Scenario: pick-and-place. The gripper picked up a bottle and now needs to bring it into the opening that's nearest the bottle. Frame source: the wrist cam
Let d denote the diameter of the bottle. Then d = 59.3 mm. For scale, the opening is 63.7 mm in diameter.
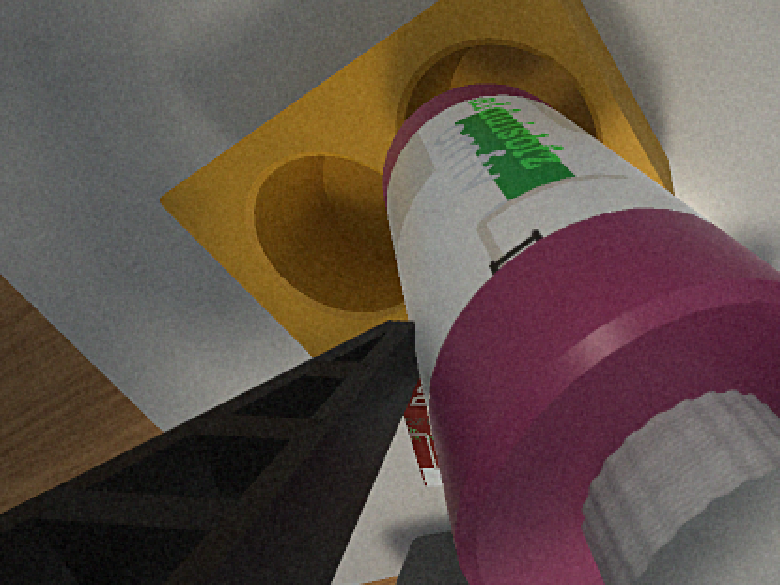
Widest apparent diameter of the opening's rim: 203 px
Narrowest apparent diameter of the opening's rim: 182 px
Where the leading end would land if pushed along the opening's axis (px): (496, 165)
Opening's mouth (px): (499, 148)
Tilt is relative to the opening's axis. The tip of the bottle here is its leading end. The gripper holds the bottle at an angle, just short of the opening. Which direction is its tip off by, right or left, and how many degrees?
Left, 27.1 degrees
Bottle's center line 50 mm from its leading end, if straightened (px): (430, 261)
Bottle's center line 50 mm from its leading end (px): (536, 256)
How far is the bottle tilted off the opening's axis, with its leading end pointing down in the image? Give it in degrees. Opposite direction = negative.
-1.2
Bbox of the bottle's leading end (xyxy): [390, 89, 570, 260]
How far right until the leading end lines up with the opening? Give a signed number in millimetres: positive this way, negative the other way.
1.3
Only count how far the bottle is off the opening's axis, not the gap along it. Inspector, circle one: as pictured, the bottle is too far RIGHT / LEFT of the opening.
Left
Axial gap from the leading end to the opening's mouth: 13.9 mm
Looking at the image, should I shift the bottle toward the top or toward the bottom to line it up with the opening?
Shift it toward the top of the image.
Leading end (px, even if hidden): (486, 180)
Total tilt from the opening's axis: 27.2 degrees
